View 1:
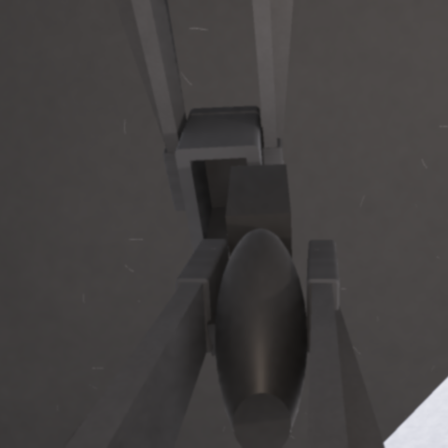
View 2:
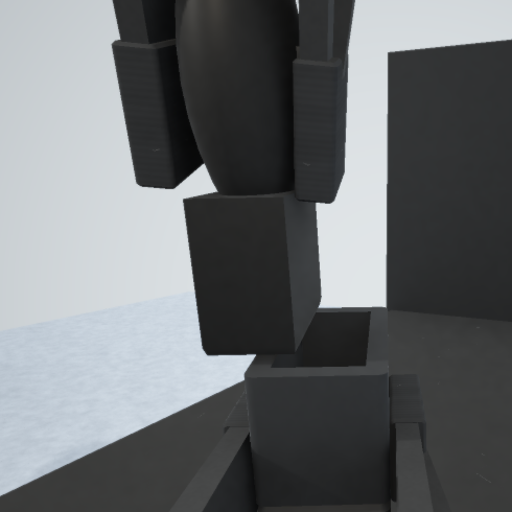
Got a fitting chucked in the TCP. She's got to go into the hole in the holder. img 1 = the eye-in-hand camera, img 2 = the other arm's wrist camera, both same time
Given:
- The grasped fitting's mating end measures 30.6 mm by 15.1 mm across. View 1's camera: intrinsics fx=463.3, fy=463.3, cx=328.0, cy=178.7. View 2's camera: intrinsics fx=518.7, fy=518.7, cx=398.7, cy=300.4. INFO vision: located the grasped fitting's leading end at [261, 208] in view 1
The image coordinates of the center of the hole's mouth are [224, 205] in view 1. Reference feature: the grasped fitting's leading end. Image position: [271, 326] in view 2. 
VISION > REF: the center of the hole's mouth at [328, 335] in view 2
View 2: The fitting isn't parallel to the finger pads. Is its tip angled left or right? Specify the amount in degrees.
right, 6°
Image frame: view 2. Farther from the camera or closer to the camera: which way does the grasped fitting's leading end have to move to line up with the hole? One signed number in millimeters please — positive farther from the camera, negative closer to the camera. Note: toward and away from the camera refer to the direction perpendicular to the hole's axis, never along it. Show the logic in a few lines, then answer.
View 2: tip at [271, 326], hole at [328, 335]
View 1: tip at [261, 208], hole at [224, 205]
Let g be the gap along the axis, d the offset away from view 2's camera, and s the offset to the right in view 2
s ≈ -10.5 mm
In view 2 it looks 2.3 mm out along the axis: 0.95 g + 0.33 d + 0.02 s = 2.3
In view 1 it looks -0.4 mm out along the axis: 0.56 g + 0.77 d + 0.32 s = -0.4
Solving: g = 1.7 mm, d = 2.6 mm
=> -2.6
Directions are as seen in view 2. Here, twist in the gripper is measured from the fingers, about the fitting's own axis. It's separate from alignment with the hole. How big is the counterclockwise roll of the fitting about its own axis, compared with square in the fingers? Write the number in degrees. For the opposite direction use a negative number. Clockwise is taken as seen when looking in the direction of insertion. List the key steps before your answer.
Across its tip, its midline runs from [234, 327] to [308, 325]
Square in the fingers, that would run from [234, 327] to [308, 325]
So it's rolled about 0°
=> 0
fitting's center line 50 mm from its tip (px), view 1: [262, 344]
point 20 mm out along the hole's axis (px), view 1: [218, 247]
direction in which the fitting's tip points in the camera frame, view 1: [-0.13, -0.50, 0.86]
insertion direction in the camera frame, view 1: [-0.12, -0.51, 0.85]
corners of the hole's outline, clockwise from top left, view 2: [300, 312], [370, 311], [365, 366], [270, 368]
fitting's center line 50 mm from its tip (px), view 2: [245, 39]
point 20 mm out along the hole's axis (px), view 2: [322, 231]
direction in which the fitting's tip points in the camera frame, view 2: [0.02, 0.96, 0.27]
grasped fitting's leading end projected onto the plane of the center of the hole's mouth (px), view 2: [272, 335]
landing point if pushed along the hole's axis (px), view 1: [261, 204]
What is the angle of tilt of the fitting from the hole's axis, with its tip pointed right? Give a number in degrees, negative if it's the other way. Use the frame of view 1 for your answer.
0
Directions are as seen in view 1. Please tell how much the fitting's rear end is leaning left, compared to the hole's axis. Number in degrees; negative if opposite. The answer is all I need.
0
